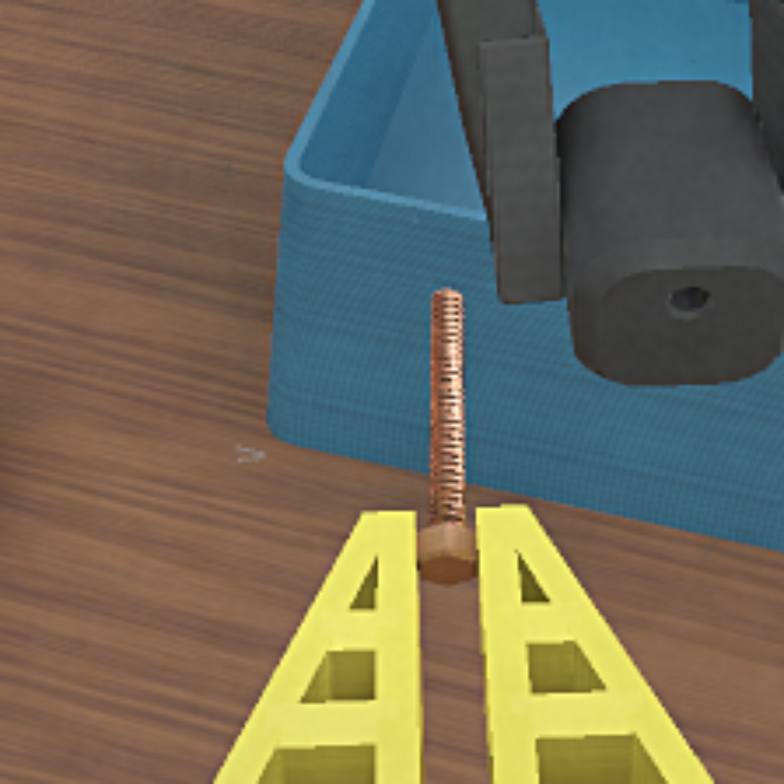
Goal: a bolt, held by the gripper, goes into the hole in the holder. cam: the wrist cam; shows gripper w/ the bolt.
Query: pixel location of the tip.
[447, 298]
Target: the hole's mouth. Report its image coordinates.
[690, 303]
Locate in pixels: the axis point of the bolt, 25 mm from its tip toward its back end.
[447, 553]
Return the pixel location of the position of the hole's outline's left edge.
[671, 305]
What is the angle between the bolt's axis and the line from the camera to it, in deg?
50.5°
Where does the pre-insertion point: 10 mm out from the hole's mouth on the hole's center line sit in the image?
[710, 395]
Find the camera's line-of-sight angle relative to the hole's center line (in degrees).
51.7°
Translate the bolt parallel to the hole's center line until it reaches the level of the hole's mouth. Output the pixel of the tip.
[447, 296]
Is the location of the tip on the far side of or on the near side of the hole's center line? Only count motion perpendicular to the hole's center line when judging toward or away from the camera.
Near side
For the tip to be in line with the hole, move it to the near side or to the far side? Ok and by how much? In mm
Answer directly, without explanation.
Far side, 5.0 mm
